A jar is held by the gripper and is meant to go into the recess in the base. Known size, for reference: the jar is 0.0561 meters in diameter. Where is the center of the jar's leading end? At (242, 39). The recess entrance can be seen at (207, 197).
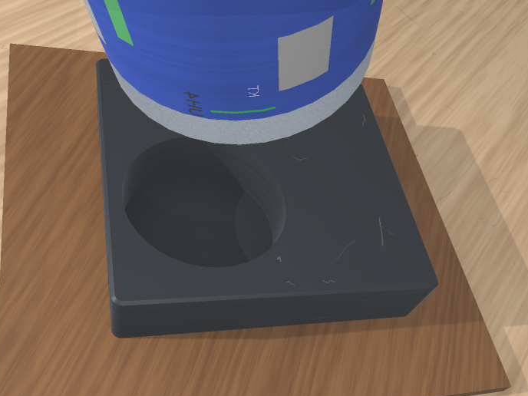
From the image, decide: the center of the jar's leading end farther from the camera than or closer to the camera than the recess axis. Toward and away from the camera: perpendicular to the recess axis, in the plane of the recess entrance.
Closer
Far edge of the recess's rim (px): (220, 140)
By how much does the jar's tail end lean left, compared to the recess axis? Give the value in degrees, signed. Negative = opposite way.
14
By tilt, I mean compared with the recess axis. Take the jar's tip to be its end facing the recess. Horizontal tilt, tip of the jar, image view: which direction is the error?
Right
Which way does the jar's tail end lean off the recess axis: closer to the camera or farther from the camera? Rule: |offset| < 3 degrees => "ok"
Closer
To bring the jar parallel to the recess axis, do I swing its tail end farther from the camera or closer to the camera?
Farther
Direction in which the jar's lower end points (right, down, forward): [0.00, 0.33, 0.94]
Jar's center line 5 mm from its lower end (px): (240, 20)
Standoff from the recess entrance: 75 mm
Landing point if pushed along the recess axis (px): (196, 237)
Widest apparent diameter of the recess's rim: 166 px
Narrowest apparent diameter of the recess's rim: 126 px
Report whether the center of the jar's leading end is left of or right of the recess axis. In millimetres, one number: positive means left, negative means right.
0
